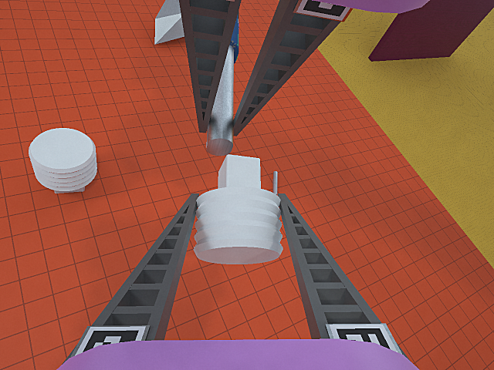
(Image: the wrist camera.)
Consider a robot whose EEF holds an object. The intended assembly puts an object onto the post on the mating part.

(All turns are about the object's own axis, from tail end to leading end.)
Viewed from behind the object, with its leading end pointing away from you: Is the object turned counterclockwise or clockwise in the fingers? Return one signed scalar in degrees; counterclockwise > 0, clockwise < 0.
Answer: -15
